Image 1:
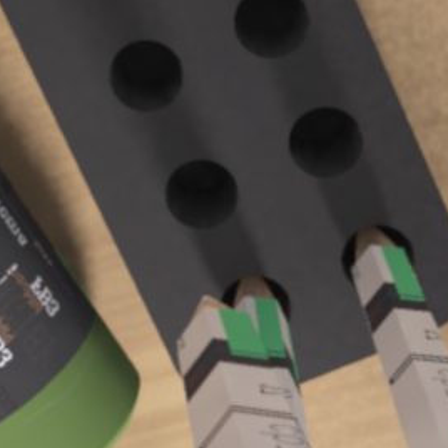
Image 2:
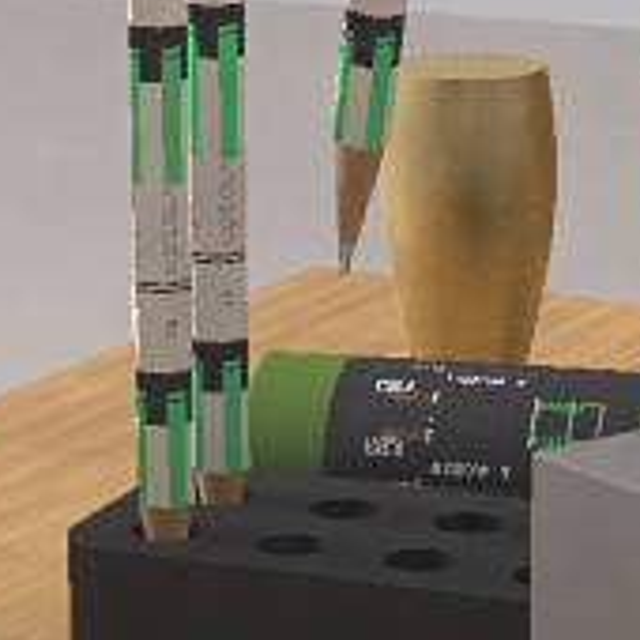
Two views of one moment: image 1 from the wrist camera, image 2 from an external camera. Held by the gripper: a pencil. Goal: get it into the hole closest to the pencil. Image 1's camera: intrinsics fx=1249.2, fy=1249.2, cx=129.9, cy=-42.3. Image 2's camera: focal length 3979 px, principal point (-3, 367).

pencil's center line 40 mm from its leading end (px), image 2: (370, 58)
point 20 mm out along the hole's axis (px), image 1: (203, 240)
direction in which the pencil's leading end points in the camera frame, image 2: [-0.07, 0.90, 0.44]
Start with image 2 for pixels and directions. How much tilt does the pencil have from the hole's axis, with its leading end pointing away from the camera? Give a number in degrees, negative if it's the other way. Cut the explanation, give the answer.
11
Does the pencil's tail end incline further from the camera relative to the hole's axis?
no
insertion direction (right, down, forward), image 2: [0.03, 0.97, 0.25]
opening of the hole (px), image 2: (343, 508)
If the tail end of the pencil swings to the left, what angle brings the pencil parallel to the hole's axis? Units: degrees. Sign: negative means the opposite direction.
7
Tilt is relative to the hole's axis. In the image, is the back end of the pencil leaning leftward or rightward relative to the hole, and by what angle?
Rightward, 7°
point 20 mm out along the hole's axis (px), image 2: (342, 397)
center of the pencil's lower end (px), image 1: (206, 299)
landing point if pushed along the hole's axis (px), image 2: (345, 509)
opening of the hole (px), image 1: (201, 194)
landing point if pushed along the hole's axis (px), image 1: (201, 191)
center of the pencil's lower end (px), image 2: (343, 274)
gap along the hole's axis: 42.0 mm
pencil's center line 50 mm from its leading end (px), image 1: (240, 414)
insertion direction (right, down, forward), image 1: [0.04, -0.18, 0.98]
